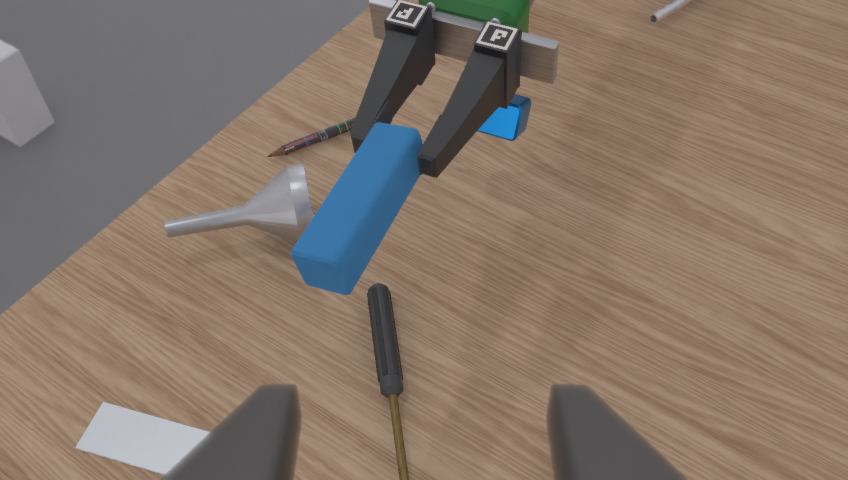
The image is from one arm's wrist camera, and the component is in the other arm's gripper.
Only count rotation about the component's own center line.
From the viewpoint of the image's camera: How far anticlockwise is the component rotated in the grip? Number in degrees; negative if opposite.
9.5
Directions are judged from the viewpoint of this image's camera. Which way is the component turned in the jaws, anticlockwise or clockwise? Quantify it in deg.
9.5 deg anticlockwise
